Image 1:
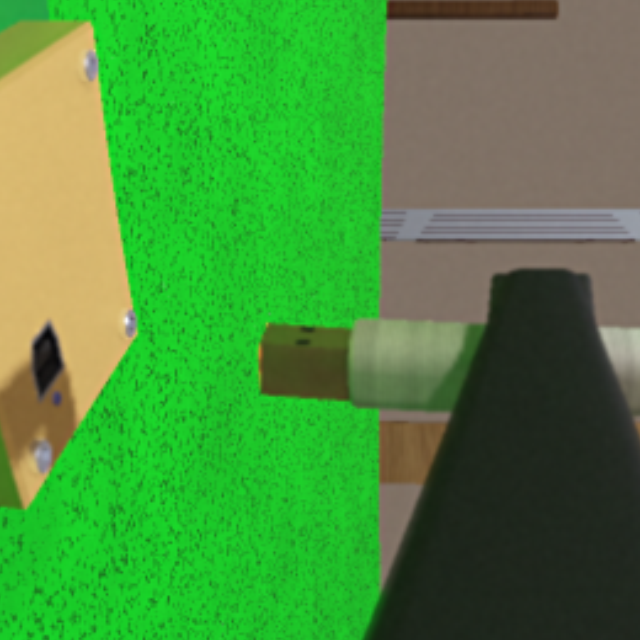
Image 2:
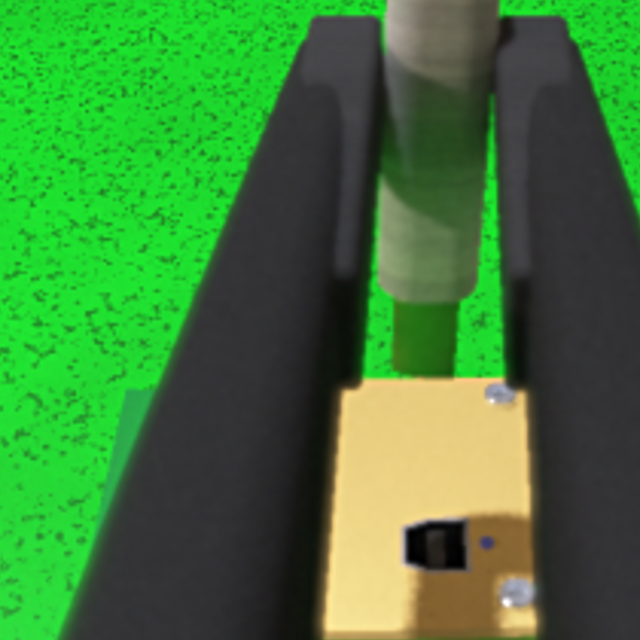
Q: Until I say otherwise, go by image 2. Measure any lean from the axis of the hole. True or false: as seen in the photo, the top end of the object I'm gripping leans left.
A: False
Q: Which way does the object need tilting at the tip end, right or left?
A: Right
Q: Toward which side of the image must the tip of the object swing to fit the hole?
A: Right
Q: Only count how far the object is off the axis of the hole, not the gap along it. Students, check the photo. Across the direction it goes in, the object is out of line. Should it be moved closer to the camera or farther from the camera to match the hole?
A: Closer
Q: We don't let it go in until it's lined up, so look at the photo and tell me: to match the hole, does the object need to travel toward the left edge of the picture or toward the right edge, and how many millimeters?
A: Toward the right edge, 1.1 mm
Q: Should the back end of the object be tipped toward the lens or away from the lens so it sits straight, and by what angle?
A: Toward the lens, 2°
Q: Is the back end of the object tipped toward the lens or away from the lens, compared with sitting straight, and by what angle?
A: Away from the lens, 2°
